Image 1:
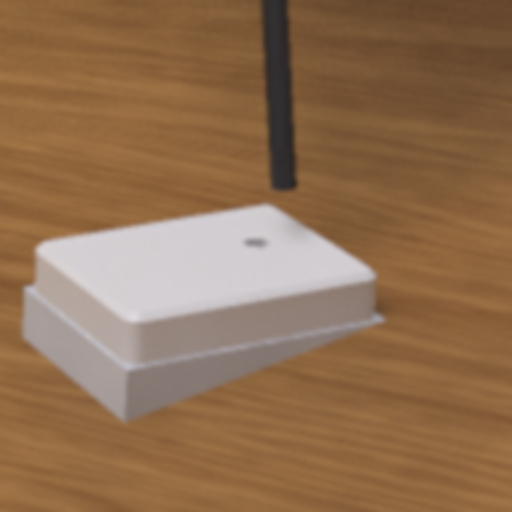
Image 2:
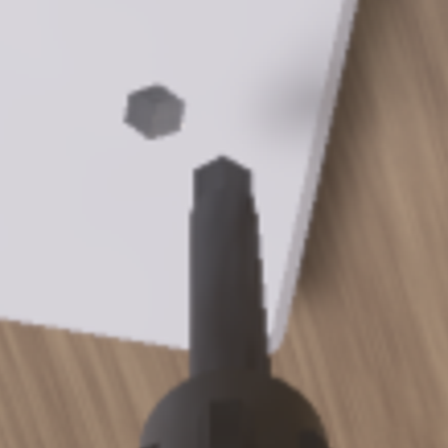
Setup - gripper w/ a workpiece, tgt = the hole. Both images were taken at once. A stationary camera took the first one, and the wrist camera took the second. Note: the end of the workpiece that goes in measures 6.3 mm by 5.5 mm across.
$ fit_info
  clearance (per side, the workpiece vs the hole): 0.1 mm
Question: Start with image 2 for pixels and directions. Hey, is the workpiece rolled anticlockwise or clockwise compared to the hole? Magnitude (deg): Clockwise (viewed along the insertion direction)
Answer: Anticlockwise, 8°
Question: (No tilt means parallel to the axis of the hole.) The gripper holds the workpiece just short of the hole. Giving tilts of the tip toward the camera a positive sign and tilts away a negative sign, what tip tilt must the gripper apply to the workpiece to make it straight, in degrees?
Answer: +12°
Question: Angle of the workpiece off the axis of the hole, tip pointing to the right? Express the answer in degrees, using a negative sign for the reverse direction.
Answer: -2
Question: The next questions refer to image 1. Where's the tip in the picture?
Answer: (284, 189)
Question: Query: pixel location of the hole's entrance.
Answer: (256, 242)
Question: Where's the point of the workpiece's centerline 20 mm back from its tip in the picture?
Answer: (279, 105)
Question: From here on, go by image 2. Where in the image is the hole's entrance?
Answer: (154, 112)
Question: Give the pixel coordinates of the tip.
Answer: (222, 184)
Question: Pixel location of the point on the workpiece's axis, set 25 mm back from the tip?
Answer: (226, 281)
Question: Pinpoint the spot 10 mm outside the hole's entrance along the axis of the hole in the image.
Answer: (148, 162)
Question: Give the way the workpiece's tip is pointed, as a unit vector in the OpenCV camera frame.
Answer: [0.01, -0.26, 0.97]
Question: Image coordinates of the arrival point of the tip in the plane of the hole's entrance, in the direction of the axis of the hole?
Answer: (226, 122)
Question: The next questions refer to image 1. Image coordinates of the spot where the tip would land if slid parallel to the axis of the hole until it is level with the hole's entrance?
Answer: (282, 237)
